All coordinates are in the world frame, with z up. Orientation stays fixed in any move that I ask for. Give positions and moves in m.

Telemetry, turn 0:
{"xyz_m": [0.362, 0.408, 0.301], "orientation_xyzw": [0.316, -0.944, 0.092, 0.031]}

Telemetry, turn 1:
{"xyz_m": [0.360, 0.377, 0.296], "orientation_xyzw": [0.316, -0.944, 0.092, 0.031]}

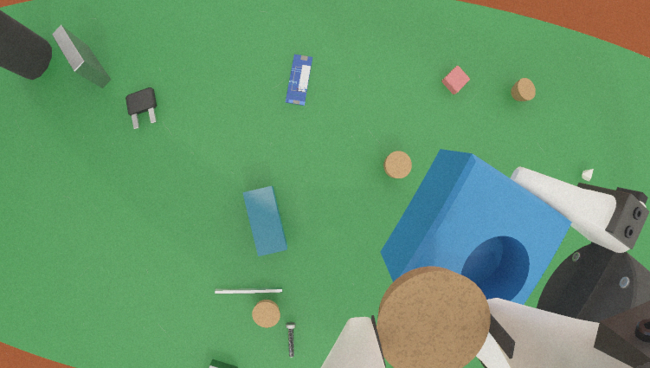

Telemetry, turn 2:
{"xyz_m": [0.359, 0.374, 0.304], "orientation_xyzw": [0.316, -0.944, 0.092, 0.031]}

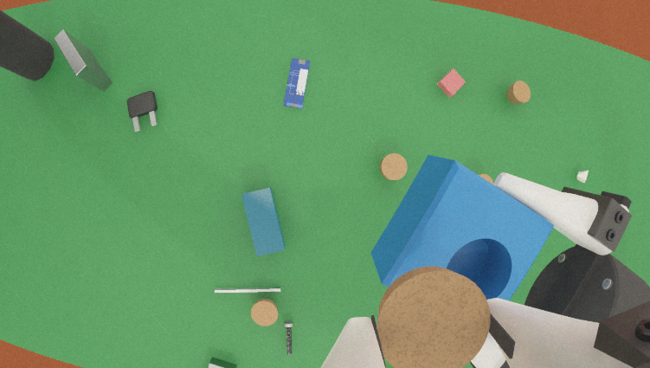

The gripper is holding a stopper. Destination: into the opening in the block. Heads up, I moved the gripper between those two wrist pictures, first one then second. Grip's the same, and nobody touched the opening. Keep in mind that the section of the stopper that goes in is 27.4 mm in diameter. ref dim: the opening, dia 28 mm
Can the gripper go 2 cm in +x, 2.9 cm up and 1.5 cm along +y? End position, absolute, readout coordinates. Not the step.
[0.379, 0.389, 0.333]

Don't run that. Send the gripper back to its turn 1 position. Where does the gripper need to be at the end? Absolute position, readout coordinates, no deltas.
[0.360, 0.377, 0.296]
